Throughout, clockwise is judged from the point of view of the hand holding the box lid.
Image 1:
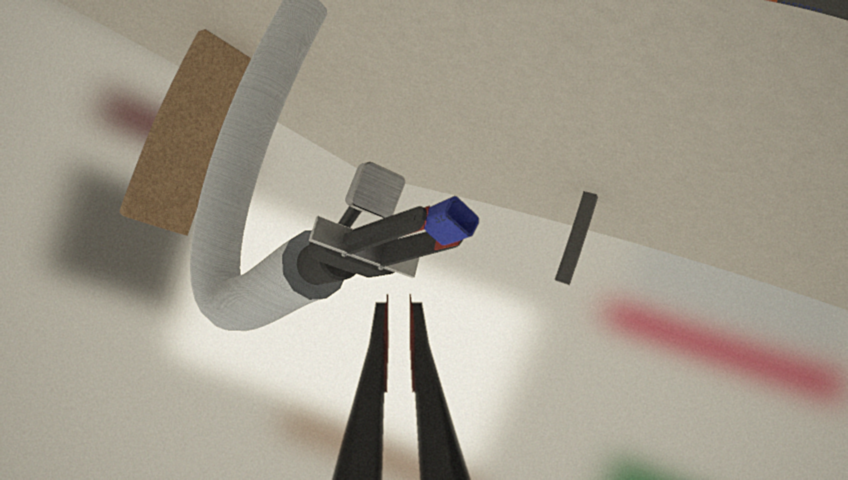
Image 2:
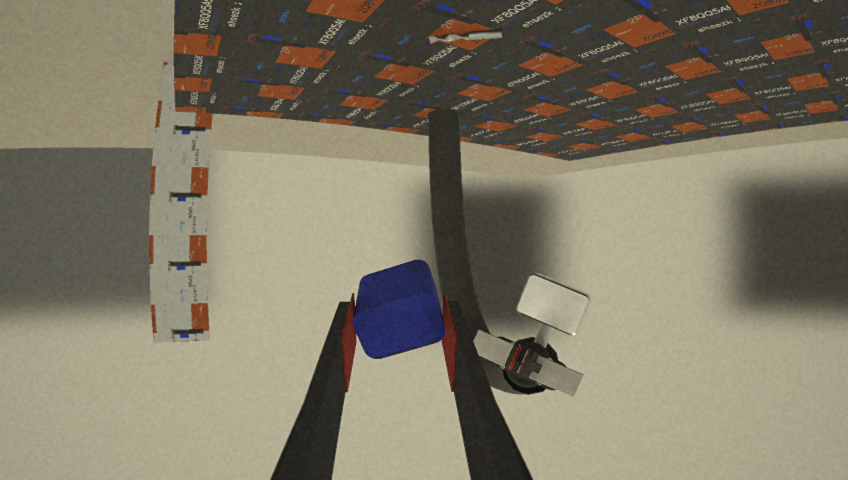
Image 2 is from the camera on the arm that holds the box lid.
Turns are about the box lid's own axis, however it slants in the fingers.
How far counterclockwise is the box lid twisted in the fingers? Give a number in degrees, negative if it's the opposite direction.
18
